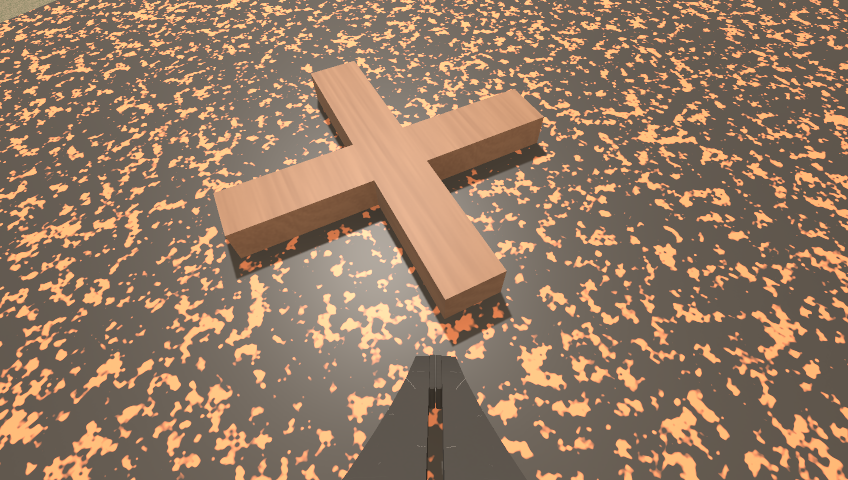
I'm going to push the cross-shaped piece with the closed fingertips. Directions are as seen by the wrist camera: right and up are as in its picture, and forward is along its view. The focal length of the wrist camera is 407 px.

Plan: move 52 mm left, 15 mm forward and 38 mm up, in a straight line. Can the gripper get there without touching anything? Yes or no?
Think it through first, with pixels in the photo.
Path of the gripper's tip: (435, 364) to (299, 252)
Height above the table: 10 mm to 20 mm
Nothing is in the way.
Answer: Yes

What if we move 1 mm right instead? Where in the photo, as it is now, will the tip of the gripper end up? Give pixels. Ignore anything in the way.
(439, 364)
